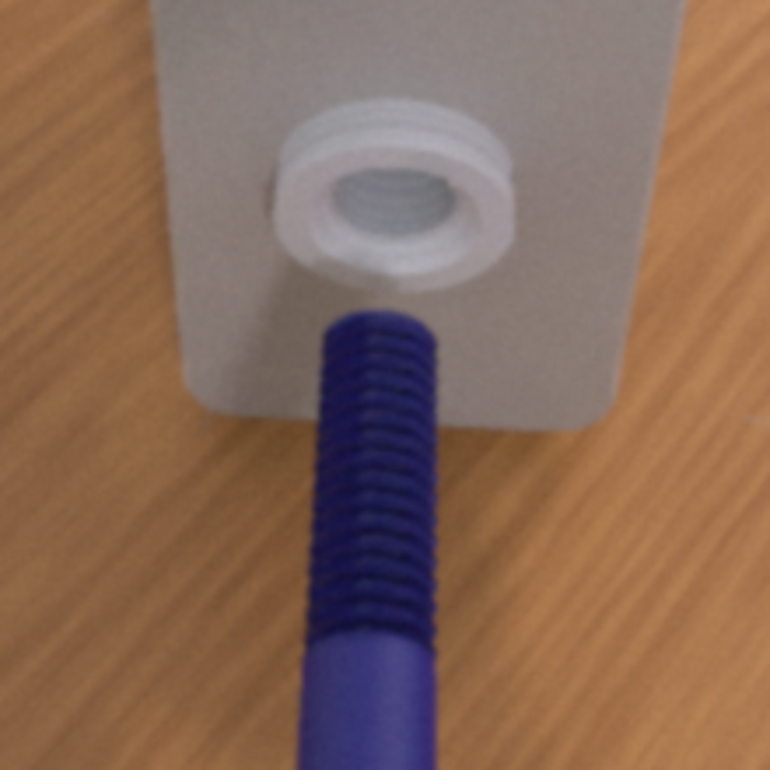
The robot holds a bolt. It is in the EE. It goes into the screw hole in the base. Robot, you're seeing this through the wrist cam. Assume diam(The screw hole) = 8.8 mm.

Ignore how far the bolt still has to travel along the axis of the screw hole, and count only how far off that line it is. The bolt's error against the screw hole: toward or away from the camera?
Toward
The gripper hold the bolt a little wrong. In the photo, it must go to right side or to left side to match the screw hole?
Right side
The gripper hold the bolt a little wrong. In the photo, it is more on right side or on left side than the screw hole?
Left side
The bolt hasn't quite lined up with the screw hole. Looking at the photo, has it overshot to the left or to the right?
It has overshot to the left.
